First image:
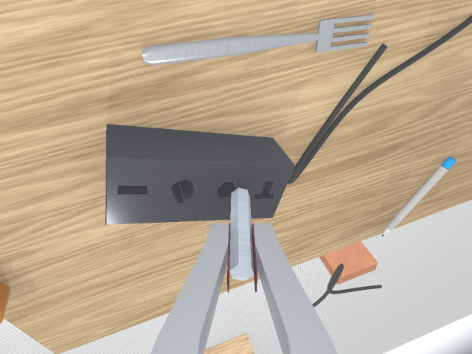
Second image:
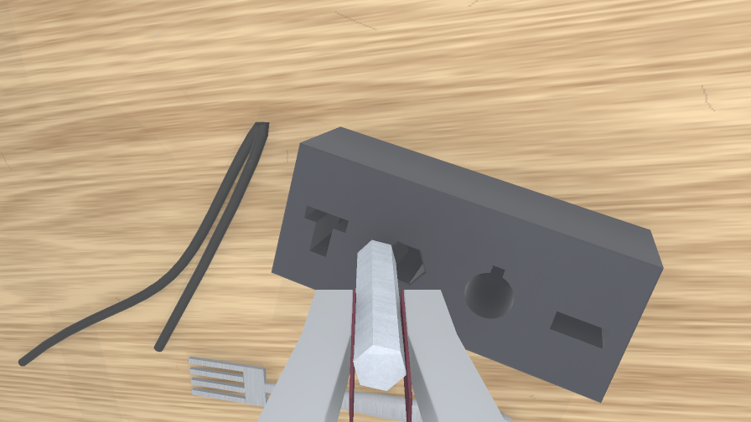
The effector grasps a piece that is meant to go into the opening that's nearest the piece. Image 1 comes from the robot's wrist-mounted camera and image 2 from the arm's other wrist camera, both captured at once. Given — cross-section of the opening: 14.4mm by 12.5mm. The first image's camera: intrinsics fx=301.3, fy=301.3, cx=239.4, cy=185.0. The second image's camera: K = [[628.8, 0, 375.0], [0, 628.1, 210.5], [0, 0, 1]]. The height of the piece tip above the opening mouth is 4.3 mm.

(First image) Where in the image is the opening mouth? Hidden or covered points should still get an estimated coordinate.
(227, 190)
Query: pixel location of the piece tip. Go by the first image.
(240, 195)
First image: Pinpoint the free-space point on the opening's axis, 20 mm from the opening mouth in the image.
(236, 211)
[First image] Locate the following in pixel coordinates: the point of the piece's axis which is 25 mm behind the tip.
(241, 221)
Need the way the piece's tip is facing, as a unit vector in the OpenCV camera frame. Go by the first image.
[-0.01, -0.59, 0.81]
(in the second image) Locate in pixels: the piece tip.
(376, 257)
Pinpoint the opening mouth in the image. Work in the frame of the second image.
(403, 263)
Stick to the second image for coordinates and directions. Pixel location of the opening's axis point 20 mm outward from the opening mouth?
(385, 287)
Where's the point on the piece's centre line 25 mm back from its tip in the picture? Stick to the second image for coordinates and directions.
(377, 294)
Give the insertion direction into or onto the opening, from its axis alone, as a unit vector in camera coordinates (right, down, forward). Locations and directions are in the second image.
[0.30, -0.26, 0.92]
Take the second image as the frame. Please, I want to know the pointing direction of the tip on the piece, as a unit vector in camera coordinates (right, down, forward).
[-0.01, -0.34, 0.94]
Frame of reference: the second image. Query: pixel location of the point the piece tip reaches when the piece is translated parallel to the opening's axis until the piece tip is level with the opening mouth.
(380, 253)
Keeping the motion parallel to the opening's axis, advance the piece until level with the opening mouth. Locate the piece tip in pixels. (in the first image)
(238, 191)
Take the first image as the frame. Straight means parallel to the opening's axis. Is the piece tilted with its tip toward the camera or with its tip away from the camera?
It's tilted 9.6° with its tip away from the camera.
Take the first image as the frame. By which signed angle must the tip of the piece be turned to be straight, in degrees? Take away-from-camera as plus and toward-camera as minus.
-9.6°
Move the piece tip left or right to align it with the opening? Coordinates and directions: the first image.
Left
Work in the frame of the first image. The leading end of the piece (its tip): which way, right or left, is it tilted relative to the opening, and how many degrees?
Right, 15.8°
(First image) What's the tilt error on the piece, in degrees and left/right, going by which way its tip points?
15.8° right
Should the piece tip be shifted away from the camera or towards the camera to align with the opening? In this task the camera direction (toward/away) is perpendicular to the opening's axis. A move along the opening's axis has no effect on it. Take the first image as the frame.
Towards
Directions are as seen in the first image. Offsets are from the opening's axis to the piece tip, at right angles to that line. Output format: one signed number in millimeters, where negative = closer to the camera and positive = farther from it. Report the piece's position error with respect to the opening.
5.1
